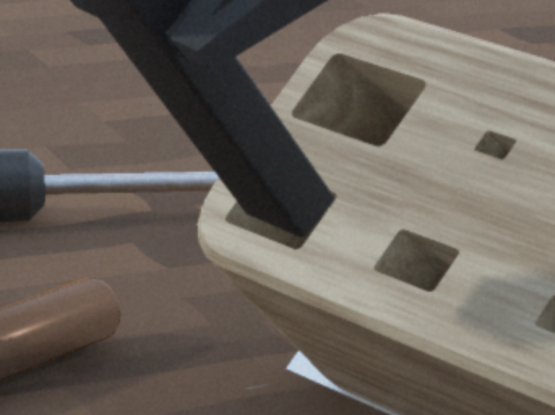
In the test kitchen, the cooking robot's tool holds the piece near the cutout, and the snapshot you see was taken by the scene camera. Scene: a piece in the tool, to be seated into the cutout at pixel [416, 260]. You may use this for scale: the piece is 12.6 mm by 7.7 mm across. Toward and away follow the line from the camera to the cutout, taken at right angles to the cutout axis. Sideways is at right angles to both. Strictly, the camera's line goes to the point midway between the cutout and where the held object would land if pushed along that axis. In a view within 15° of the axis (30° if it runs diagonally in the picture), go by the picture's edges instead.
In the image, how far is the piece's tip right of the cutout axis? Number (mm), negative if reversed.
-8.4
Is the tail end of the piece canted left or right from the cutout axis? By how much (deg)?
right, 5°
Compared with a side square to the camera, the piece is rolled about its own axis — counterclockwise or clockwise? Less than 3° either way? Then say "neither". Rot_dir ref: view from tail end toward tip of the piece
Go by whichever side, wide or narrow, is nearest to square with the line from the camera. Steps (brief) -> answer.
Across its tip, its midline runs from x=272, y=225 to x=307, y=184
Square to the camera, that would run from x=267, y=221 to x=312, y=188
So it's rolled about 21° counterclockwise
Answer: counterclockwise
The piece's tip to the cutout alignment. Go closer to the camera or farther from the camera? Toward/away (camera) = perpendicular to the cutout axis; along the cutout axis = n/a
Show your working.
Tip at x=289, y=205, cutout at x=416, y=260
Gap along the axis ≈ 27.5 mm
Pushed straight in, it lands at x=382, y=307
Its miss has a component of 13.4 px closer to the camera
Scale that way ≈ 4.78 px/mm
Offset = 13.4 / 4.78 = 2.8 mm
Answer: farther
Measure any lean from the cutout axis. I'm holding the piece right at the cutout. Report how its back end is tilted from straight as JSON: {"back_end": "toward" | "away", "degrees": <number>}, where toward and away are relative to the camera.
{"back_end": "away", "degrees": 2}
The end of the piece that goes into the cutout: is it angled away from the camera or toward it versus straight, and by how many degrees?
Toward the camera, 2°
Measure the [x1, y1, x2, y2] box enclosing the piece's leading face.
[243, 172, 337, 238]
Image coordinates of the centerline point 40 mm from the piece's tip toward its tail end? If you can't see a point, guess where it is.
x=148, y=10
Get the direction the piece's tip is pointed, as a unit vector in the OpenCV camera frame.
[0.34, 0.60, 0.73]
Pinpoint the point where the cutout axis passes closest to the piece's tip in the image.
x=326, y=155
